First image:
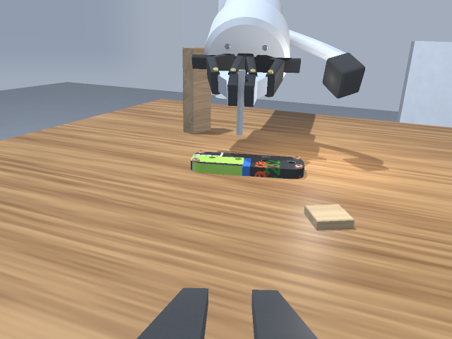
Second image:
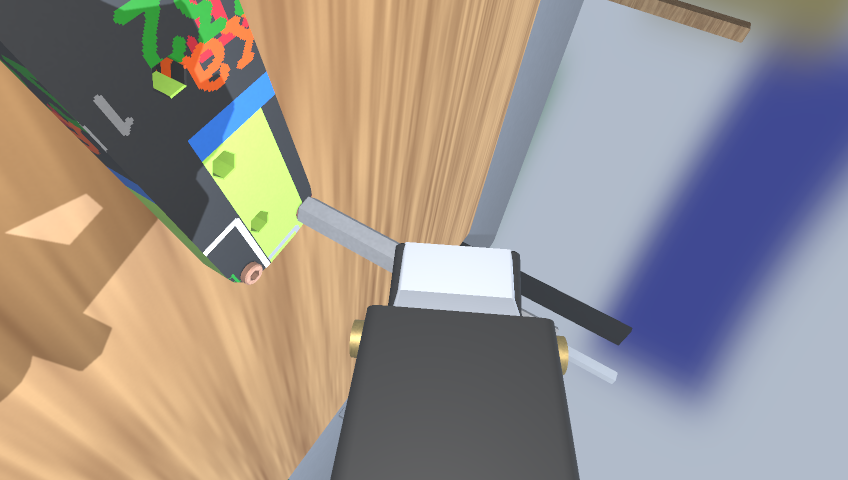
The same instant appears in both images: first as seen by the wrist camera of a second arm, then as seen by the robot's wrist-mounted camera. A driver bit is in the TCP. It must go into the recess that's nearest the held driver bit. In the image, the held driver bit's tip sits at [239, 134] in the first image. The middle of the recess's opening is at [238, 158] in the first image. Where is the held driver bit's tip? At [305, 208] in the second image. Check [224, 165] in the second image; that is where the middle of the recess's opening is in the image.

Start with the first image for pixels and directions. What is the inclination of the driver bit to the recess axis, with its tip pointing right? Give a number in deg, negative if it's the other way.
0

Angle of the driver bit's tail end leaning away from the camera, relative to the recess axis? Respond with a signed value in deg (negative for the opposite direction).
0
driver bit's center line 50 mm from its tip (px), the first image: [241, 75]
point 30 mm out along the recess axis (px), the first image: [239, 125]
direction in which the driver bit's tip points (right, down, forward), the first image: [-0.03, 0.94, 0.34]
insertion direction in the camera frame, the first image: [-0.03, 0.94, 0.34]
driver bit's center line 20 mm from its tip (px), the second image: [387, 253]
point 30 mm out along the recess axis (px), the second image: [335, 225]
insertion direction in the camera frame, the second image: [-0.86, -0.45, 0.25]
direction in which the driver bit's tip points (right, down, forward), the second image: [-0.86, -0.45, 0.25]
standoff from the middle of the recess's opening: 22.3 mm
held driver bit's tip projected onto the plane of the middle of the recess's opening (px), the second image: [225, 164]
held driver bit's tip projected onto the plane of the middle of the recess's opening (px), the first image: [238, 158]

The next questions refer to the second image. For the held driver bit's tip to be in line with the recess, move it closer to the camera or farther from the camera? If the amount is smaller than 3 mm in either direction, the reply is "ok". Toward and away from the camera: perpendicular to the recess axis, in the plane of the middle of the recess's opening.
ok
